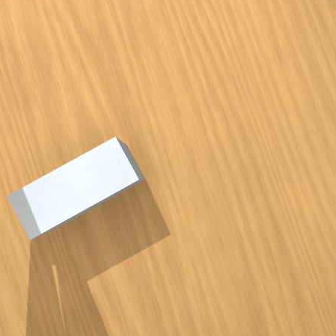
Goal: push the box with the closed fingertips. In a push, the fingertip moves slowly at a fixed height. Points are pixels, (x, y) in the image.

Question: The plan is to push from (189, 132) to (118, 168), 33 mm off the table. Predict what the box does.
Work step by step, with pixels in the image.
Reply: In the image, it goes mostly left.
The center of mass is at (84, 186). Projected to the push's height, it's at (79, 187).
The push's line passes through the center of mass.
Pushing left, through the center of mass, slides it with almost no turn.
Answer: It slides along with almost no turn.
